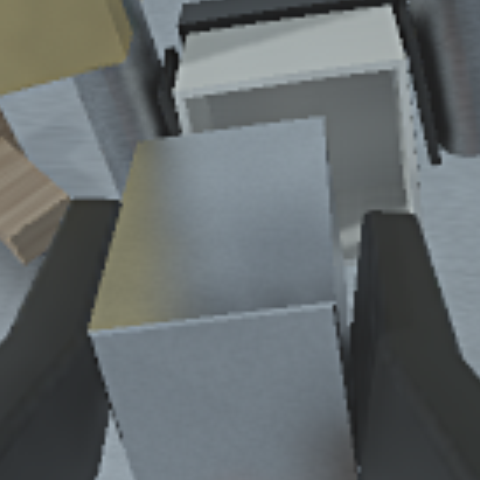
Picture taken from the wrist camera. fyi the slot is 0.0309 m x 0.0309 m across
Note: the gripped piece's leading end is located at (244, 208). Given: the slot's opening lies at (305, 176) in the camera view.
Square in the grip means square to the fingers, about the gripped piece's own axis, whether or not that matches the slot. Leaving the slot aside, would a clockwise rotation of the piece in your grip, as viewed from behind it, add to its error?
No
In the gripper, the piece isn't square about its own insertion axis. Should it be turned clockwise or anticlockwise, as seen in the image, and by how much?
clockwise, 11°
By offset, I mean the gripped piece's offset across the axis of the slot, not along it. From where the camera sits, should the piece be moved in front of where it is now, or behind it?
in front
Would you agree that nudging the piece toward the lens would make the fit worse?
No
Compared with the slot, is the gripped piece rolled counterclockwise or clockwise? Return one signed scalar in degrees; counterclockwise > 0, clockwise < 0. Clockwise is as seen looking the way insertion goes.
-1
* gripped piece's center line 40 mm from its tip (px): (233, 378)
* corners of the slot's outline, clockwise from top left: (184, 98), (397, 68), (417, 250), (223, 275)
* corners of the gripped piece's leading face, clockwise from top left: (137, 140), (323, 115), (345, 273), (174, 294)
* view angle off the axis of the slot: 27°
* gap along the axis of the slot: 7.7 mm
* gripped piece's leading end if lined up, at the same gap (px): (306, 200)
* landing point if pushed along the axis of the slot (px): (246, 184)
